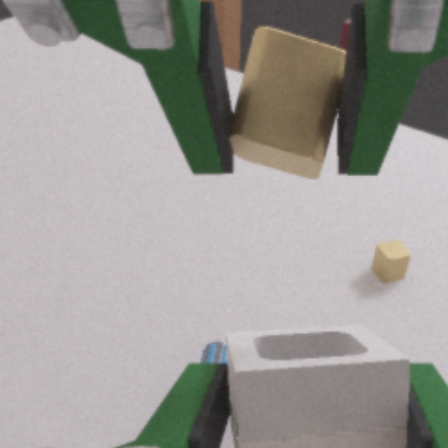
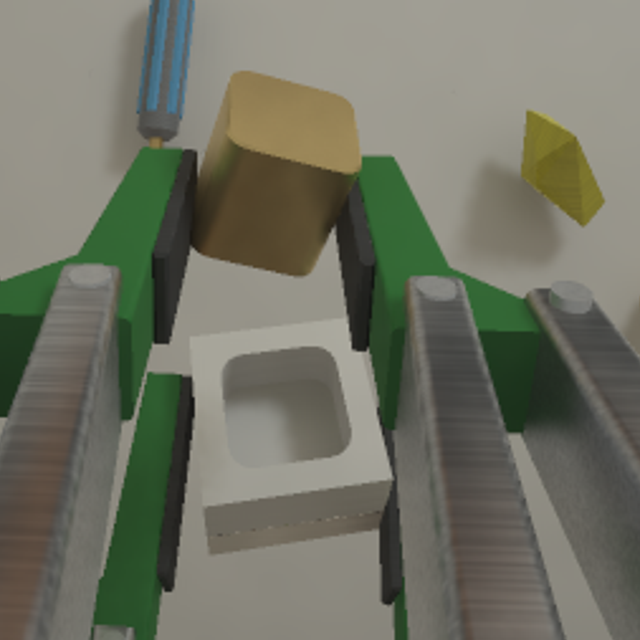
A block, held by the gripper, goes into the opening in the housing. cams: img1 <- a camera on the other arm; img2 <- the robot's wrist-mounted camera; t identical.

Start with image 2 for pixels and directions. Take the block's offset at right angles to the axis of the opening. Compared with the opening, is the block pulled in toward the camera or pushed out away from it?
Pushed out
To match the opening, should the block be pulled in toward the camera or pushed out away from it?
Pulled in
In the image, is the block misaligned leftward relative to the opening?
Yes
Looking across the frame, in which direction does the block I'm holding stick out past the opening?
To the left.
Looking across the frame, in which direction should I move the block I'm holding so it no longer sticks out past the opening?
To the right.
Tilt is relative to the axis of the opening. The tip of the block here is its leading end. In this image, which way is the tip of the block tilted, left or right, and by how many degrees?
Left, 17 degrees
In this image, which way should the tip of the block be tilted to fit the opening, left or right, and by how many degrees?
Right, 17 degrees
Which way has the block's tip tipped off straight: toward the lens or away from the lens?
Toward the lens, by 9°.
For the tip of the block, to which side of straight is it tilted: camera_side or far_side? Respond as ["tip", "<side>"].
["tip", "camera_side"]
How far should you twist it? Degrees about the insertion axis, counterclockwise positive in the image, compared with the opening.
+10
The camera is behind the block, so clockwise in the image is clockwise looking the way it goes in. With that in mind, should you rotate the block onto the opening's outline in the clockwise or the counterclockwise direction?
Rotate it in the counterclockwise direction.
